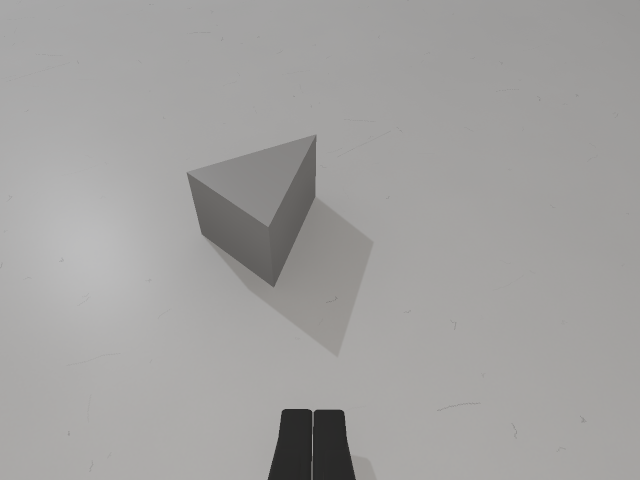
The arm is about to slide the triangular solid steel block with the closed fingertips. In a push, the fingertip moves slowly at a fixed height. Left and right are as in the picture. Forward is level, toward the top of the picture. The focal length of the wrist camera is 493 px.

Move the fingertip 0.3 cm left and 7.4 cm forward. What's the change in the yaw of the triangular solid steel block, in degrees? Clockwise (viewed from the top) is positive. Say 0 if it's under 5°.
-14

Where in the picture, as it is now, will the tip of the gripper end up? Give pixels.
[306, 203]

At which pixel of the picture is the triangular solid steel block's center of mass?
[261, 208]

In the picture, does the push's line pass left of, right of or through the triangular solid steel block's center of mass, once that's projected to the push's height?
Right of it

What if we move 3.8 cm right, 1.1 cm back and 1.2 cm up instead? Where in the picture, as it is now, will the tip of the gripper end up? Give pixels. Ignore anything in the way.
[501, 458]

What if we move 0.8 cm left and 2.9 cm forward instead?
[284, 318]
